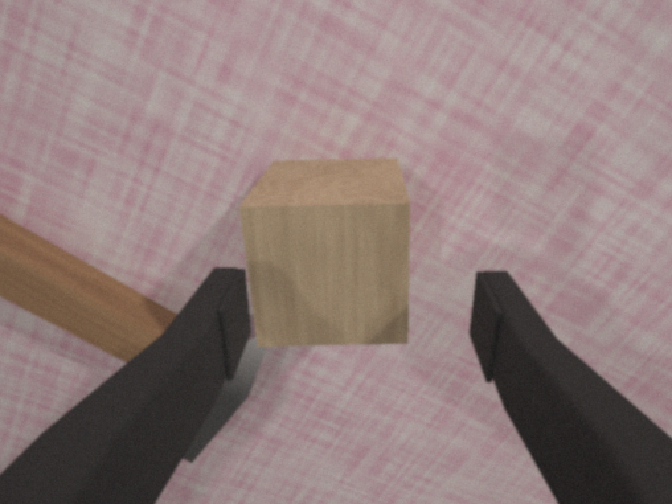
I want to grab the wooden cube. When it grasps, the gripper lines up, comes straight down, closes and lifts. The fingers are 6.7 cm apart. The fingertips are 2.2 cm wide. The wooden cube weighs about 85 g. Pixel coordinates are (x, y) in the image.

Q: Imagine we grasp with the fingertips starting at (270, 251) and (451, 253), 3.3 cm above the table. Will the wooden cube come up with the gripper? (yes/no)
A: no
